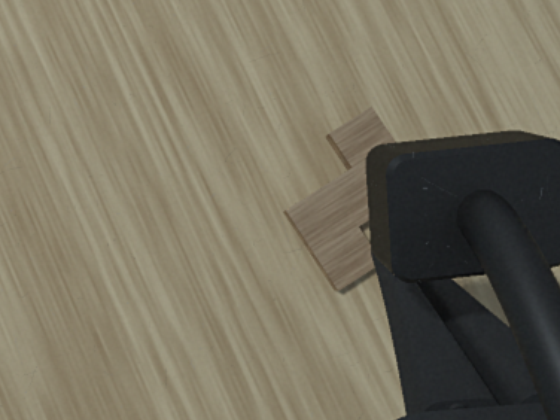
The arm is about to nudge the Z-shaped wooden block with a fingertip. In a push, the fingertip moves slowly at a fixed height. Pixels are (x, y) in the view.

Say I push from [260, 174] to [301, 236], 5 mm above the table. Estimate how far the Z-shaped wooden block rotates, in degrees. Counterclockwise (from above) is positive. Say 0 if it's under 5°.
28
